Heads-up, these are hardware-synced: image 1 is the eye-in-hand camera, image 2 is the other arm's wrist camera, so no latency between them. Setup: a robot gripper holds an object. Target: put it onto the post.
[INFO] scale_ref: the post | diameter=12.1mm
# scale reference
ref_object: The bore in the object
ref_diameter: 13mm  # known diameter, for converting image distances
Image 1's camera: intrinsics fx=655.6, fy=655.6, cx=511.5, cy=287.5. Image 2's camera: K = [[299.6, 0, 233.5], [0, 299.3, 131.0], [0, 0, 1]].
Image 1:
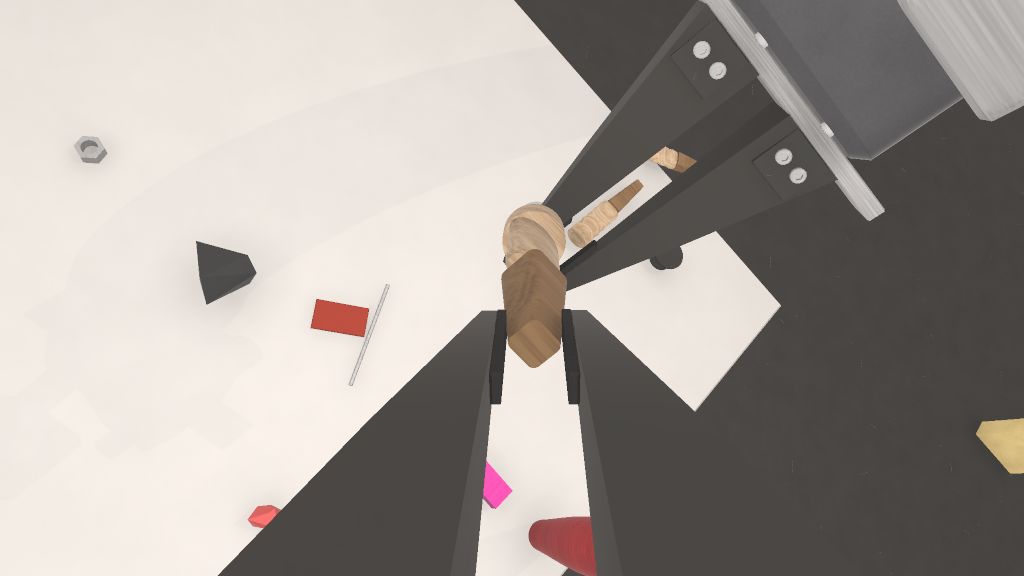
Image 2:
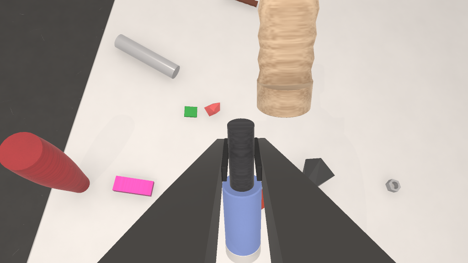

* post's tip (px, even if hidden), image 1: [538, 277]
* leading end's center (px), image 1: [533, 233]
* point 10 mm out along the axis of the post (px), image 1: [538, 287]
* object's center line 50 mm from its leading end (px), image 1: [534, 285]
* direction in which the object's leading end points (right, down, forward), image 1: [0.03, -0.35, 0.94]
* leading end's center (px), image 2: [283, 106]
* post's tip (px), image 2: [240, 124]
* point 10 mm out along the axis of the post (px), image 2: [240, 104]
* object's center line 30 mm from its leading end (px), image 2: [287, 23]
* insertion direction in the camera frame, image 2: [0.03, 0.87, 0.50]
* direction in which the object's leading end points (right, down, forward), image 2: [0.03, 0.87, 0.49]
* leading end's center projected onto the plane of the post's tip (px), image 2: [281, 138]
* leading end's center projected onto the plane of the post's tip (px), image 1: [533, 222]
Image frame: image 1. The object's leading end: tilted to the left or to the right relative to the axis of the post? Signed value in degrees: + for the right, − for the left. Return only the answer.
0
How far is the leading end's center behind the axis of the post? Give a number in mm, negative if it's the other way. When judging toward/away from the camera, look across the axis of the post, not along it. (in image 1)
-20.5
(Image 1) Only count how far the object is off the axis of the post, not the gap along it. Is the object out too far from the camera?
No
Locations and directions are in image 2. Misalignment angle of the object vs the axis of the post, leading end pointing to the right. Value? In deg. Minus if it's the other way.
0
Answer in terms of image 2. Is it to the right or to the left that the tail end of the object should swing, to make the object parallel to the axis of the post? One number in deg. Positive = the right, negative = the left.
0
